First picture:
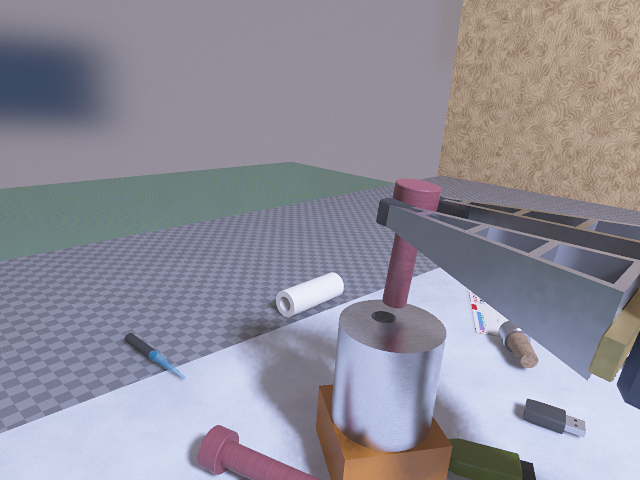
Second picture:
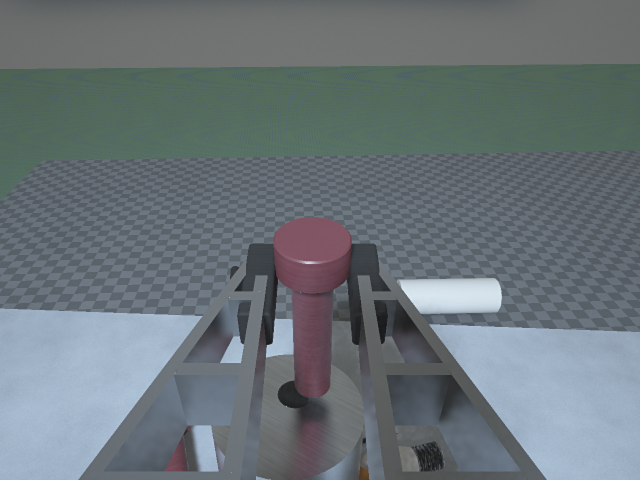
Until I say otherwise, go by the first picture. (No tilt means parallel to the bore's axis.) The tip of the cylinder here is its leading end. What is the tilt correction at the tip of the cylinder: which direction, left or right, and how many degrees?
Right, 4°

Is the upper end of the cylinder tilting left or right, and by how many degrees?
Right, 4 degrees

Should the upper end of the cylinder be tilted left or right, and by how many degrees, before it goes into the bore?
Left, 4 degrees

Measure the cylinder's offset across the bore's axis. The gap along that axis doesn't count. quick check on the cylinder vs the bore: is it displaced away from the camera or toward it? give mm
away from the camera, 4.8 mm

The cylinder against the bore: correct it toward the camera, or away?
toward the camera

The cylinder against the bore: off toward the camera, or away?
away

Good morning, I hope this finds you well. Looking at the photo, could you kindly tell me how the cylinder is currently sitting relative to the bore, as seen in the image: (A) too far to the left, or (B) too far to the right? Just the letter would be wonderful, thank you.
B

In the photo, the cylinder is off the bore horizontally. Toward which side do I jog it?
The left side

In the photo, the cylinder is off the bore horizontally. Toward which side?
The right side

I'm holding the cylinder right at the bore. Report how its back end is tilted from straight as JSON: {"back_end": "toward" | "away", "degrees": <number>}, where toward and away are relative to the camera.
{"back_end": "toward", "degrees": 3}
